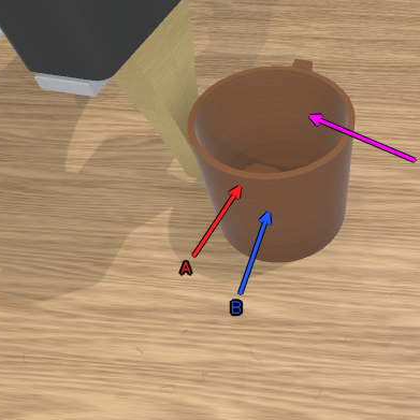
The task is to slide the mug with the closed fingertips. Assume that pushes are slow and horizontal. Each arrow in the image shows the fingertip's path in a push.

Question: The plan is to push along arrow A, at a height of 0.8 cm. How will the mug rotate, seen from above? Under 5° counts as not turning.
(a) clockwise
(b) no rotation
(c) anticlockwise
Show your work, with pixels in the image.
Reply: The push goes from (194, 255) to (239, 187).
In the image, it goes mostly up.
The center of mass is at (281, 165). Projected to the push's height, it's at (283, 190).
The push's line passes left of the center of mass.
Pushing up, left of the center of mass, turns it clockwise.
Answer: a
